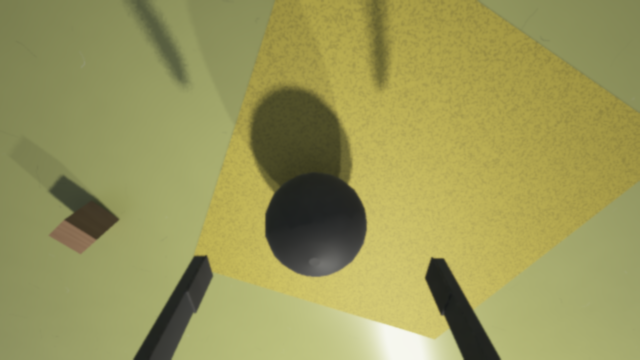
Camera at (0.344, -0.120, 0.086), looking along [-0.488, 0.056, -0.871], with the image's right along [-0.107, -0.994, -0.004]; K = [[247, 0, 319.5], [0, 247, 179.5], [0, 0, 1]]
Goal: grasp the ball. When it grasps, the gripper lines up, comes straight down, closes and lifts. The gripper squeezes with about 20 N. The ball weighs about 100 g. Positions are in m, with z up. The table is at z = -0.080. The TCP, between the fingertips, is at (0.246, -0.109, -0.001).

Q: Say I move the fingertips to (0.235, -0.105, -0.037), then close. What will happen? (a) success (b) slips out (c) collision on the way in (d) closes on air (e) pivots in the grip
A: a

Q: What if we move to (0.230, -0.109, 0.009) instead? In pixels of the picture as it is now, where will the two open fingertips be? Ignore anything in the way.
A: (212, 304) and (431, 306)

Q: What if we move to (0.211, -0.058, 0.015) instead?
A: (127, 341) and (333, 343)

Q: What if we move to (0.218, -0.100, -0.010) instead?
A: (218, 286) and (401, 288)

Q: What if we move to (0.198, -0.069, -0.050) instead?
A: (205, 261) and (345, 263)
